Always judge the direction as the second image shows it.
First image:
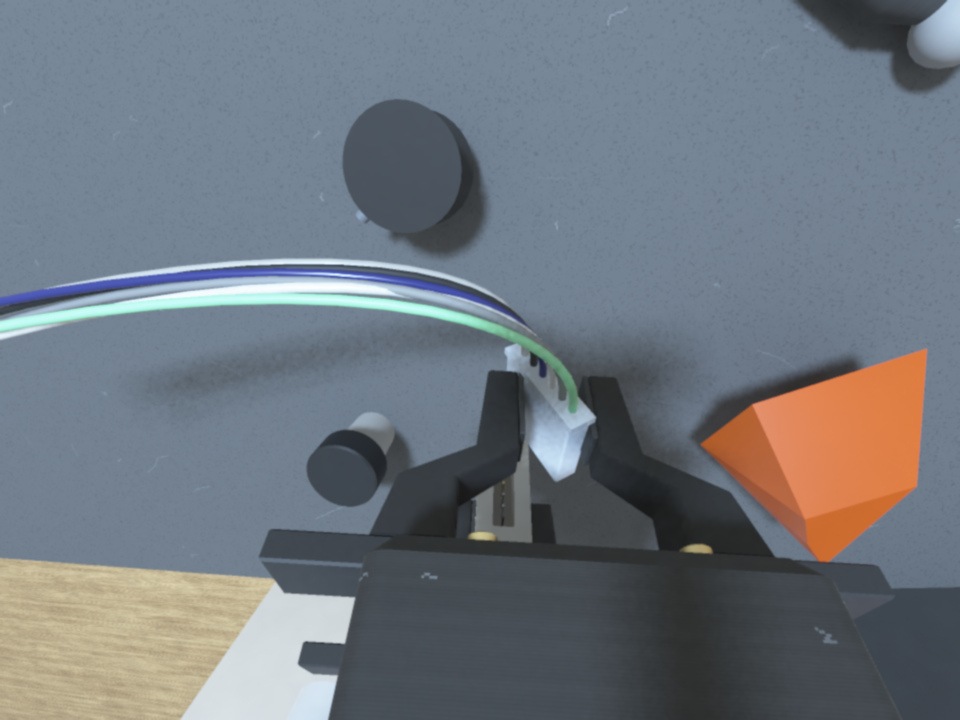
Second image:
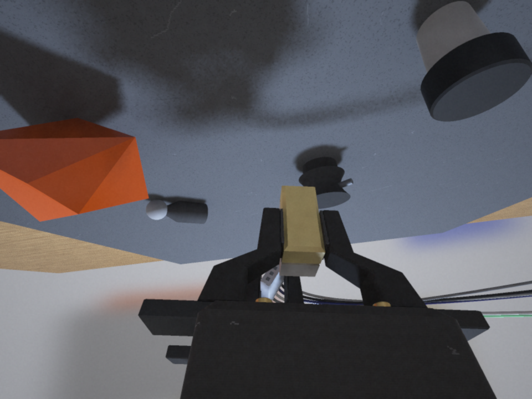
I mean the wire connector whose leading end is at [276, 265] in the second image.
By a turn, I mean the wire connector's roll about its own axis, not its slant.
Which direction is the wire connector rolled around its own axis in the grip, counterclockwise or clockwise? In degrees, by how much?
31 degrees clockwise
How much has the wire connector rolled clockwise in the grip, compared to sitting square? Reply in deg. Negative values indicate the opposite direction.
31
